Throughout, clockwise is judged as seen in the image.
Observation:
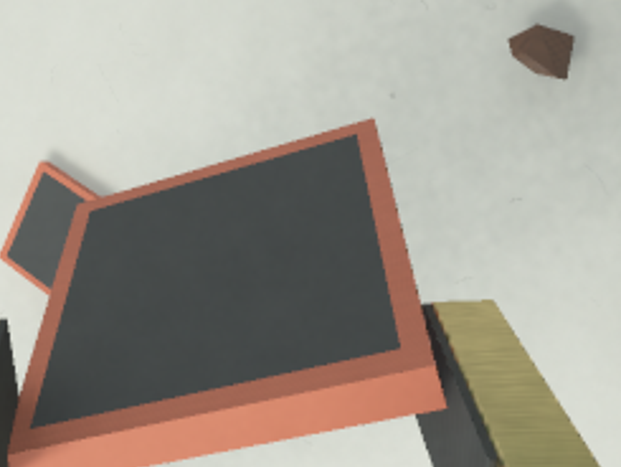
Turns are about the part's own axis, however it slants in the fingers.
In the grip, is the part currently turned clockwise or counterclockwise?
Counterclockwise
